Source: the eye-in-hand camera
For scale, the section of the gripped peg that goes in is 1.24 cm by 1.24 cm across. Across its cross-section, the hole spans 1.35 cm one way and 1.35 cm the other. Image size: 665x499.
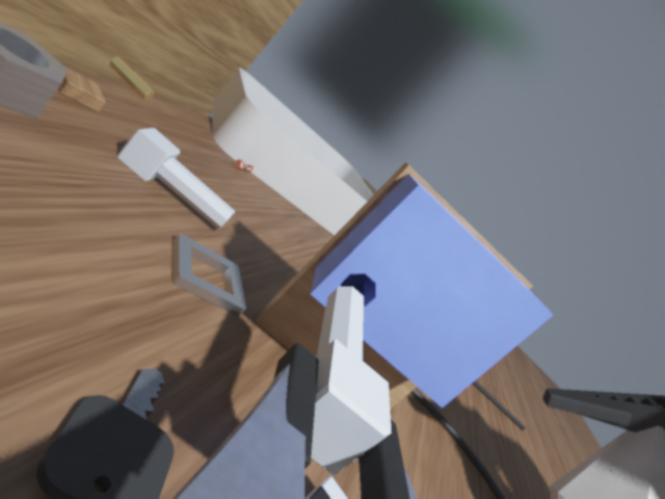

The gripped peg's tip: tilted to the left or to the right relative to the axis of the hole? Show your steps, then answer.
Tip at (345, 302)
50 mm back along its center line: (335, 396)
If it were straight, that would be at (343, 385)
The difference has a component of 8.3 px to the left
At about 4.0 px/mm, that's 8.3 / 4.0 = 2.1 mm
Its tail end leans asin(2.1 / 50) = 2° that way, so its tip points to the right
So: Right
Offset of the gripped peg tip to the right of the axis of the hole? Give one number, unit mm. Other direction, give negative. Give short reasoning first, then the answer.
Tip at (345, 302), hole at (357, 290)
Gap along the axis ≈ 13.1 mm
Pushed straight in, it lands at (345, 288)
Its miss has a component of 11.9 px to the left
Scale that way ≈ 2.63 px/mm
Offset = 11.9 / 2.63 = 4.5 mm
So: -4.5
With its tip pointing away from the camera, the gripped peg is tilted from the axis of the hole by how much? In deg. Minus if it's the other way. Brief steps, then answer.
Tip at (345, 302)
50 mm back along its center line: (335, 396)
If it were straight, that would be at (343, 385)
The difference has a component of 11.3 px further from the camera
At about 3.47 px/mm, that's 11.3 / 3.47 = 3.3 mm
Its tail end leans asin(3.3 / 50) = 4° that way, so its tip points nearer to the camera
So: -4
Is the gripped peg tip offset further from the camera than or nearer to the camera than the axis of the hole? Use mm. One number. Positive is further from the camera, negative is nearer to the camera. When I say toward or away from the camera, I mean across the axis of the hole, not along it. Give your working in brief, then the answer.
Tip at (345, 302), hole at (357, 290)
Gap along the axis ≈ 13.1 mm
Pushed straight in, it lands at (345, 288)
Its miss has a component of 2.6 px nearer to the camera
Scale that way ≈ 2.44 px/mm
Offset = 2.6 / 2.44 = 1.1 mm
So: -1.1
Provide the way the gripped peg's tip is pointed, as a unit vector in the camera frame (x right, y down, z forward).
[0.08, -0.34, 0.94]
